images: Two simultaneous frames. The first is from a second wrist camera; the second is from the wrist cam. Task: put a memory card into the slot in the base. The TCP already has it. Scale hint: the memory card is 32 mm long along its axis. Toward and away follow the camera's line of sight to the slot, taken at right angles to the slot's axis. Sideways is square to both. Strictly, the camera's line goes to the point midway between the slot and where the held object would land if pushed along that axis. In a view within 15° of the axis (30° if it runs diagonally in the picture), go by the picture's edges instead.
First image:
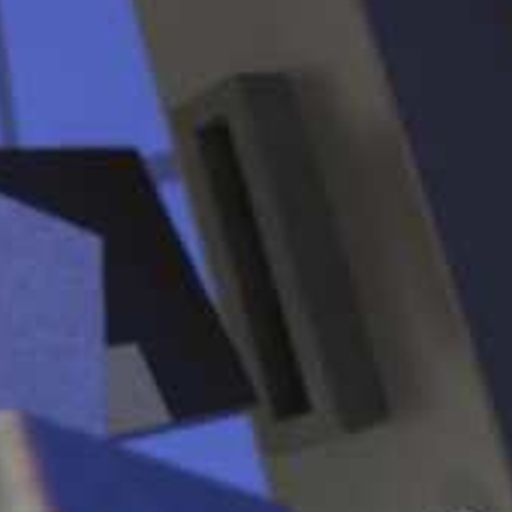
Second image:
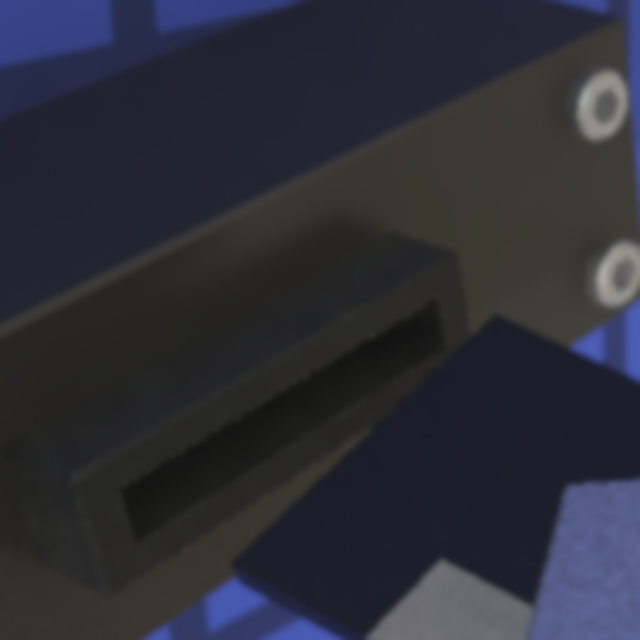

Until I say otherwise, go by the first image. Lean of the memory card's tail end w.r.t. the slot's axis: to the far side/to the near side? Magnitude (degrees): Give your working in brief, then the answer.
If it were straight, the memory card would be seen about 47° from end-on
It's seen about 40° from end-on
Its tail end leans 47 - 40 = 7° to the near side, so its leading end points to the far side
=> near side, 7 degrees
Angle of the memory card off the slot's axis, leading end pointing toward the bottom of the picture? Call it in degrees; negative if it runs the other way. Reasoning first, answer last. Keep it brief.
Leading end at x=190, y=275
10 mm back along its center line: x=107, y=285
If it were straight, that would be at x=97, y=291
The difference has a component of 5.0 px toward the top of the picture
At about 13.12 px/mm, that's 5.0 / 13.12 = 0.4 mm
Its tail end leans asin(0.4 / 10) = 2° that way, so its leading end points toward the bottom of the picture
=> 2
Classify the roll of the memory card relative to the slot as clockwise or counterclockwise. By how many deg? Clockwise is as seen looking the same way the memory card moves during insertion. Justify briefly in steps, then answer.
Across its leading end, its midline runs from x=130, y=152 to x=253, y=408
Matched to the slot, that would run from x=153, y=137 to x=228, y=421
So it's rolled about 14° counterclockwise
=> counterclockwise, 14 degrees
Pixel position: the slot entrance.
x=249, y=264
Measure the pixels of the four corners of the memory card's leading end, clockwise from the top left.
x=122, y=159, x=138, y=146, x=262, y=401, x=245, y=414
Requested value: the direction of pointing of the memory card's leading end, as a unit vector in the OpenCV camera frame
[0.58, 0.08, 0.81]
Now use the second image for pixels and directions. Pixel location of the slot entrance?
x=300, y=412
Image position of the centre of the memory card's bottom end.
x=372, y=439
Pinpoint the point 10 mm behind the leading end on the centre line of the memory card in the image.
x=491, y=499
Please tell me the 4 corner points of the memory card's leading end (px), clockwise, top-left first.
x=227, y=562, x=493, y=312, x=499, y=332, x=237, y=582
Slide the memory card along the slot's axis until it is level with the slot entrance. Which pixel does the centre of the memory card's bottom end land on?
x=298, y=409
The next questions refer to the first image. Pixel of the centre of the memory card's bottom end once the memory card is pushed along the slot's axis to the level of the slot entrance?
x=247, y=266
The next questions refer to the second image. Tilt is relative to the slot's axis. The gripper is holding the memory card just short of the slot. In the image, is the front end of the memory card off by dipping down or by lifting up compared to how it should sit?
up
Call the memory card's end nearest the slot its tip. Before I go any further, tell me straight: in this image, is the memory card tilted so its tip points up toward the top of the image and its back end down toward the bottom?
Yes
